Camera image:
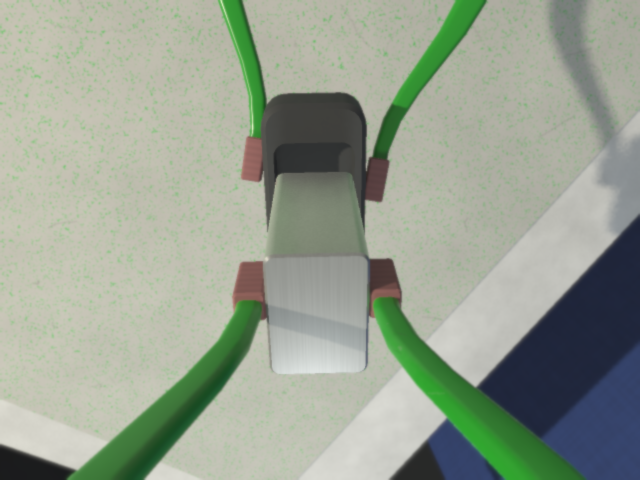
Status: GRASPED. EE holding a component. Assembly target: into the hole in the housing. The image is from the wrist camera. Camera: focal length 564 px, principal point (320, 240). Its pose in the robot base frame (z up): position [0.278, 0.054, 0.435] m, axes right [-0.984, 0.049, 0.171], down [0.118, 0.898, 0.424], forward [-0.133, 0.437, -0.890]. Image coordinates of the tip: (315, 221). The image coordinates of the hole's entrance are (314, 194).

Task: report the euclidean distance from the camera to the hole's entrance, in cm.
18.7 cm

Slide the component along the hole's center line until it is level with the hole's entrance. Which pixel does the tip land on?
(314, 194)

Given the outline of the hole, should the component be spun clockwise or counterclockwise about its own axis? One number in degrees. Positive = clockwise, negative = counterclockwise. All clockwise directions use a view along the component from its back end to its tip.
0

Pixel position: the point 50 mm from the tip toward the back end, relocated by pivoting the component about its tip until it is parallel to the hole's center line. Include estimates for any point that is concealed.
(317, 315)

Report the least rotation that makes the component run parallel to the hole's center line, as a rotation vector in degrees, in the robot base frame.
[0, 0, 0]

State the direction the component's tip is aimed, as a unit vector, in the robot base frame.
[-0.15, 0.00, -0.99]

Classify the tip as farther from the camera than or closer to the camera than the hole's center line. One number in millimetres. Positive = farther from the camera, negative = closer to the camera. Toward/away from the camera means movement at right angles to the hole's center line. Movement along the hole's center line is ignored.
0

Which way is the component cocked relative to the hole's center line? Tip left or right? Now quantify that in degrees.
0°

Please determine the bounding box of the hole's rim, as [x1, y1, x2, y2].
[272, 141, 355, 242]

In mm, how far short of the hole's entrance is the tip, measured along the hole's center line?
22 mm
